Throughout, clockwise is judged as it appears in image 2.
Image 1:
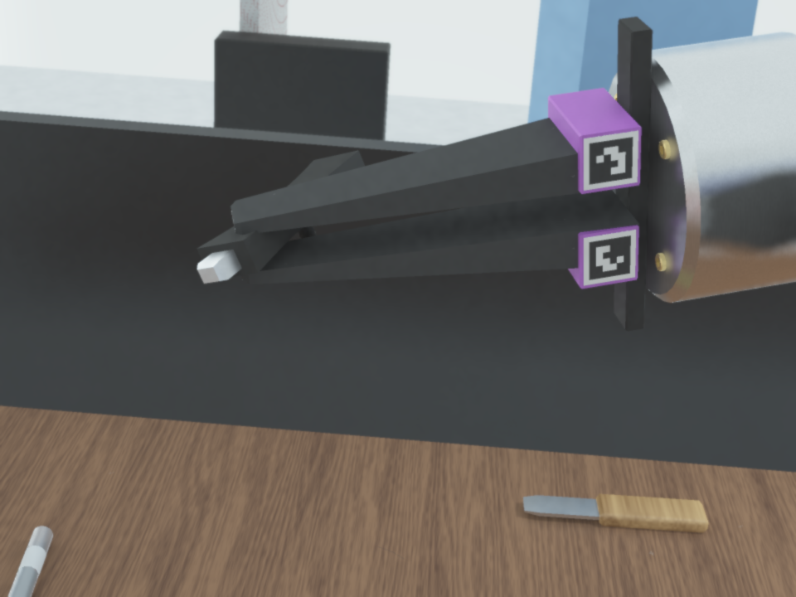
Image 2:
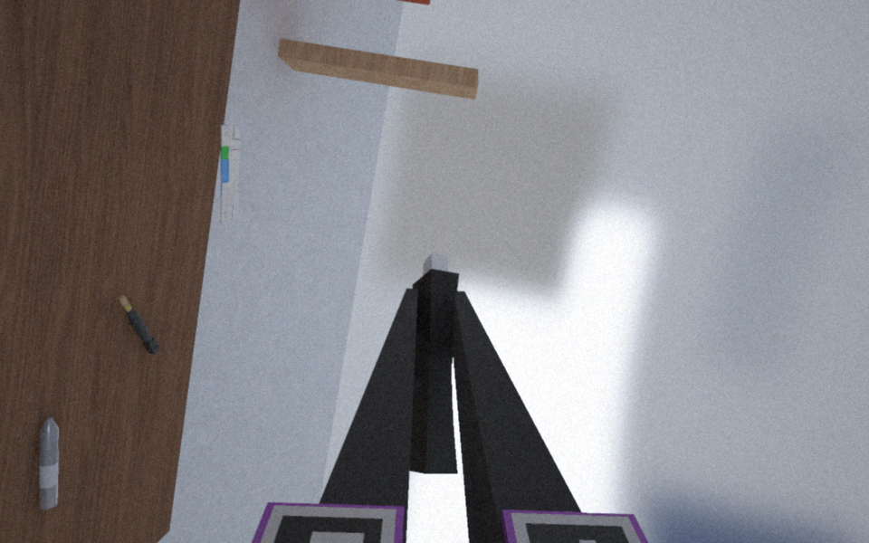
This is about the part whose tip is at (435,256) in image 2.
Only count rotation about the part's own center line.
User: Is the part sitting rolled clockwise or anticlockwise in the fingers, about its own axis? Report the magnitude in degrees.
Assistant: 20 degrees clockwise
